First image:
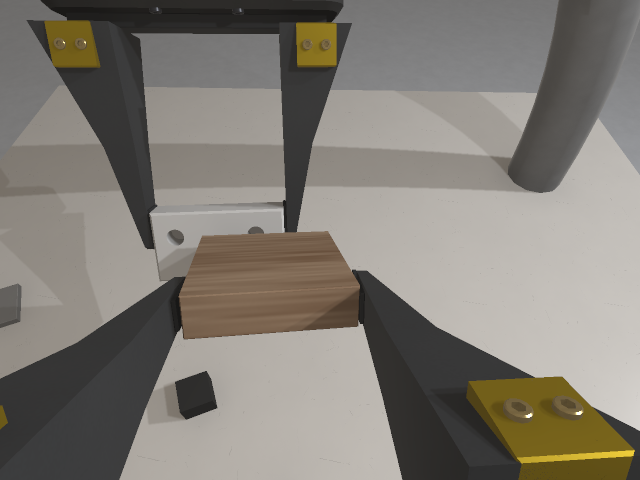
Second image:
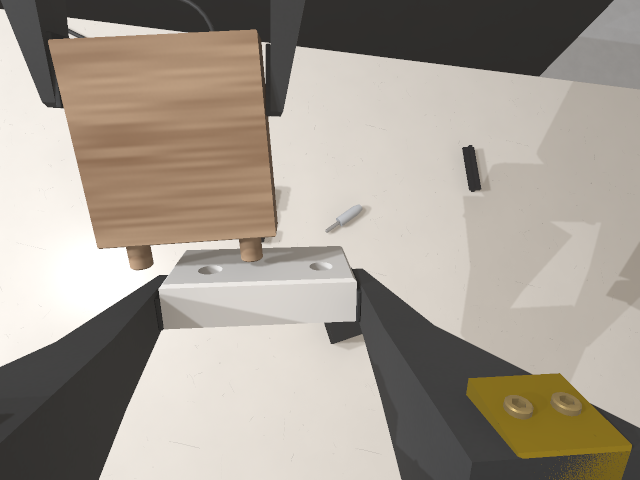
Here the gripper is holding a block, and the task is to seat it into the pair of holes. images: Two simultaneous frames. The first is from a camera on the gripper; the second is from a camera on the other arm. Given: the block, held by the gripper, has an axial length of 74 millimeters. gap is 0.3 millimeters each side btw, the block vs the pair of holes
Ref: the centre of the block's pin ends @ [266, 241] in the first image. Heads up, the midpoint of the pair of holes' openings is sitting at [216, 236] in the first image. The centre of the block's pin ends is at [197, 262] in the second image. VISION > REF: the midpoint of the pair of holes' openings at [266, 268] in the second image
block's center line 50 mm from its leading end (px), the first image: [270, 282]
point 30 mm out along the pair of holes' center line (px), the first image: [206, 257]
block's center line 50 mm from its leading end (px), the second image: [174, 120]
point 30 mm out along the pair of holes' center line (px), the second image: [262, 185]
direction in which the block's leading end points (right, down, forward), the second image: [0.05, 0.95, 0.31]
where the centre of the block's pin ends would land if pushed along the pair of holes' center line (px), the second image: [198, 266]
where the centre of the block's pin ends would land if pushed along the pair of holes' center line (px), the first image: [266, 241]

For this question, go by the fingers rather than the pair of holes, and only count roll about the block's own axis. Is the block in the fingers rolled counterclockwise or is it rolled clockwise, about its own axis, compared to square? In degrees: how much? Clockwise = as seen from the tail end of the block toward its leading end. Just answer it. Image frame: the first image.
clockwise, 1°

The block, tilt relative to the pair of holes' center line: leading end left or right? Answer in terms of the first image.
left

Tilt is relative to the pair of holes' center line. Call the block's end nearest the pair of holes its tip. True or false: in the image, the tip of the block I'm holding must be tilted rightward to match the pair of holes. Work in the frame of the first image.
True

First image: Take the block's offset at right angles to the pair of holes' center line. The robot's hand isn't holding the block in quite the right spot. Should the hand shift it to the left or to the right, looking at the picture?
It should shift it to the left.

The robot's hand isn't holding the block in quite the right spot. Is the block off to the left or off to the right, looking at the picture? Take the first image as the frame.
It's off to the right.
